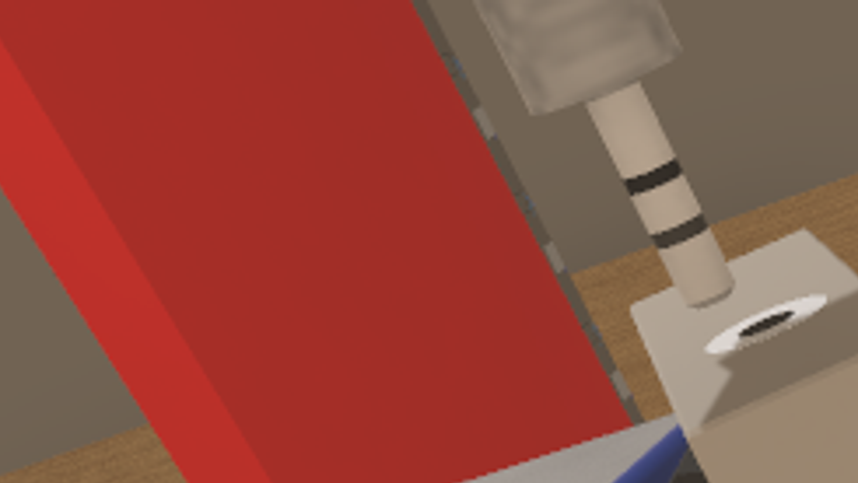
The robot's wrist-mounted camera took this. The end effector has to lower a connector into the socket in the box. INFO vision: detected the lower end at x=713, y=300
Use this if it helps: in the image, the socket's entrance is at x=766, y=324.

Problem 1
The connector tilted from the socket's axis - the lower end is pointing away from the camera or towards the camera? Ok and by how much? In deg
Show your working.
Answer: Lower end at x=713, y=300
10 mm back along its center line: x=638, y=147
If it were straight, that would be at x=638, y=147
The difference has a component of 0.1 px towards the camera
At about 1.81 px/mm, that's 0.1 / 1.81 = 0.1 mm
Its back end leans asin(0.1 / 10) = 1° that way, so its lower end points away from the camera
So: away, 1°
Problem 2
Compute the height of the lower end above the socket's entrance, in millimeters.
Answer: 2.9 mm
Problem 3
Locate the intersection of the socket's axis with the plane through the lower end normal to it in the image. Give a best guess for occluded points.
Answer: x=745, y=281
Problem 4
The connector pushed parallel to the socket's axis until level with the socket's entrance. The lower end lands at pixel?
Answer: x=734, y=344
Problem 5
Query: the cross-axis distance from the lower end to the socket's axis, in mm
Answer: 2.9 mm
